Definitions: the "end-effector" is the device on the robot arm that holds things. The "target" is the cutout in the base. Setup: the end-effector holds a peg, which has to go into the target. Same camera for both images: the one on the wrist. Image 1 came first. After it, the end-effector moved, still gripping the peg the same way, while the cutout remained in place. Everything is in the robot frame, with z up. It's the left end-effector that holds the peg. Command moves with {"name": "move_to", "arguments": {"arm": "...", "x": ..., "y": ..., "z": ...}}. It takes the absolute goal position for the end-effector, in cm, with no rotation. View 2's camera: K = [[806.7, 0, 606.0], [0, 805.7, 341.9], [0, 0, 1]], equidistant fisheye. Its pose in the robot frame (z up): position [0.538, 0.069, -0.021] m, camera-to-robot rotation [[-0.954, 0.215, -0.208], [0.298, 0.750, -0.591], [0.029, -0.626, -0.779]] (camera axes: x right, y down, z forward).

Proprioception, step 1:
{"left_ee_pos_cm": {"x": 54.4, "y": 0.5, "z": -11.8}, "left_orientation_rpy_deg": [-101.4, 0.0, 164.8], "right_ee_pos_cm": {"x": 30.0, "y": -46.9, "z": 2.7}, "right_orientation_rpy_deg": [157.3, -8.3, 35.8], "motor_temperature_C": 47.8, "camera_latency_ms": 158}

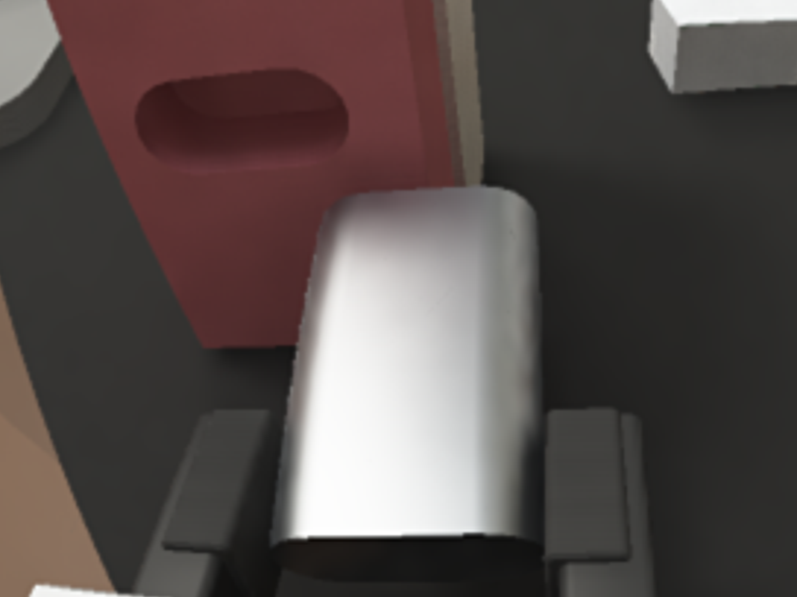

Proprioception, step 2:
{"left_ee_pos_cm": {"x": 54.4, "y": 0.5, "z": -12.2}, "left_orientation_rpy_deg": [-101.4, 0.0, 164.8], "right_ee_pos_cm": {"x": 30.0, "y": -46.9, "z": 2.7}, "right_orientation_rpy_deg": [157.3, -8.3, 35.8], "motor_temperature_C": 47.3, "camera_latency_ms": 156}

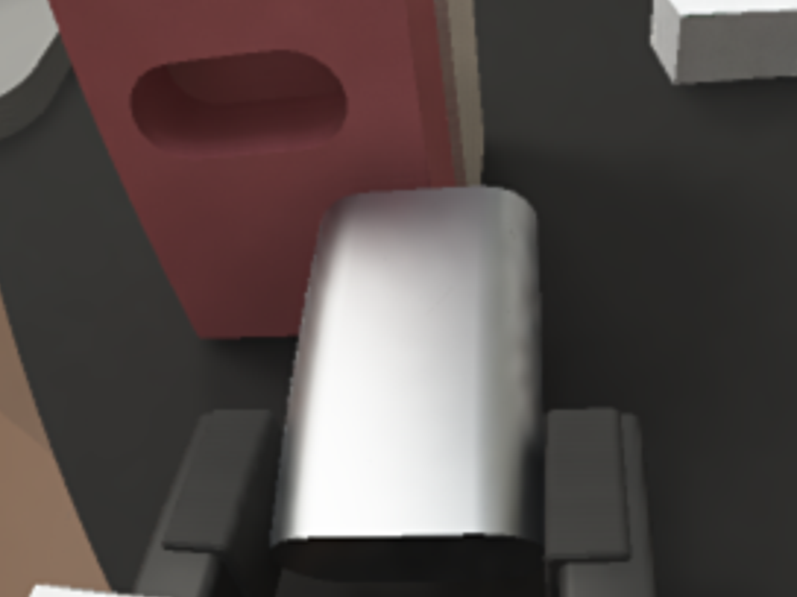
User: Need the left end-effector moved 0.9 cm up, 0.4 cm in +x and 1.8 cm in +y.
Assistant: {"name": "move_to", "arguments": {"arm": "left", "x": 54.8, "y": 2.3, "z": -11.3}}

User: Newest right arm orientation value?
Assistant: [157.3, -8.3, 35.8]

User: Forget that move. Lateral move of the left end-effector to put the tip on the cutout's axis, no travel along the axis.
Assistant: {"name": "move_to", "arguments": {"arm": "left", "x": 57.4, "y": -0.3, "z": -9.7}}
